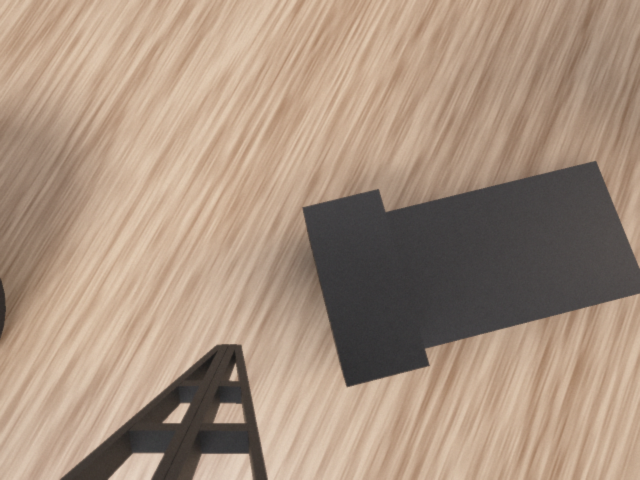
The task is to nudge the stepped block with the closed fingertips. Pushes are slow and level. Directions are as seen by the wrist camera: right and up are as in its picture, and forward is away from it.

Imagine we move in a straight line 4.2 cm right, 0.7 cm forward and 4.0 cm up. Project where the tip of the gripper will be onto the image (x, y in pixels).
[360, 225]

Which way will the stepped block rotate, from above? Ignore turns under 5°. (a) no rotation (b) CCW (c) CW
c

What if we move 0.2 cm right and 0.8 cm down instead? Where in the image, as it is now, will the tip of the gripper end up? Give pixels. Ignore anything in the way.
[235, 375]

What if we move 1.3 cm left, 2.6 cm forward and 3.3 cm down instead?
[212, 417]

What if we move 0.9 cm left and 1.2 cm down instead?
[202, 387]

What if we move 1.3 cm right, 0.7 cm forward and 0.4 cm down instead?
[271, 356]
